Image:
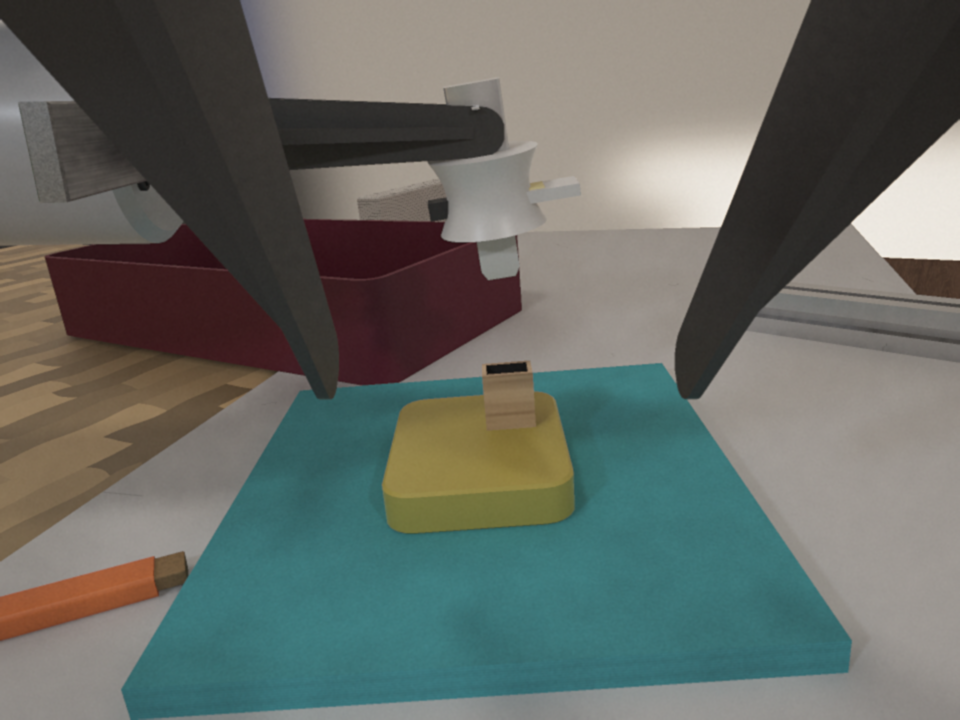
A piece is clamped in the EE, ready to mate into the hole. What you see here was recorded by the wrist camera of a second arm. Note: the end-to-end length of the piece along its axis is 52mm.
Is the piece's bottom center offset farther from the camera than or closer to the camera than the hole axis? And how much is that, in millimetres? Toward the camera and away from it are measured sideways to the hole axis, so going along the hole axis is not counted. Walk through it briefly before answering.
Bottom at [501, 275], hole at [506, 368]
Gap along the axis ≈ 27.7 mm
Pushed straight in, it lands at [508, 365]
Its miss has a component of 3.0 px farther from the camera
Scale that way ≈ 1.18 px/mm
Offset = 3.0 / 1.18 = 2.5 mm
Answer: Farther, 2.5 mm
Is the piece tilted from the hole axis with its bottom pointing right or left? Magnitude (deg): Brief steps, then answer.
Bottom at [501, 275]
50 mm back along its center line: [472, 92]
If it were straight, that would be at [488, 89]
The difference has a component of 15.3 px left
At about 3.84 px/mm, that's 15.3 / 3.84 = 4.0 mm
Its upper end leans asin(4.0 / 50) = 5° that way, so its bottom points right
Answer: Right, 5 degrees
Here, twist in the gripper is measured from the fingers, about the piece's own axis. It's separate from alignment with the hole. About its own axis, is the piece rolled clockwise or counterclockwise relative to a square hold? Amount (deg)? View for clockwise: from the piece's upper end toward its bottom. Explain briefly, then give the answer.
Across its bottom, its midline runs from [488, 277] to [515, 272]
Square in the fingers, that would run from [488, 277] to [515, 272]
So it's rolled about 0°
Answer: 0 degrees
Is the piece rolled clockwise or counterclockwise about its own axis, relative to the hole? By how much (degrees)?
Counterclockwise, 1 degree
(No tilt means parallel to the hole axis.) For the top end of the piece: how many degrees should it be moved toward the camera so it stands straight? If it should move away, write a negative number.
-5°
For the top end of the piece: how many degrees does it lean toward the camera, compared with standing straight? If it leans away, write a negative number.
+5°
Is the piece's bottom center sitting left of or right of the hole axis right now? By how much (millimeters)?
Right, 0.5 mm
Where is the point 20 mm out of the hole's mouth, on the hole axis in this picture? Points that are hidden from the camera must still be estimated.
[501, 303]
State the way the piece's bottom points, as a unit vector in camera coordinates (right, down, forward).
[0.16, 0.89, 0.42]
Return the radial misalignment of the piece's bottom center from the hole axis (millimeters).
2.6 mm
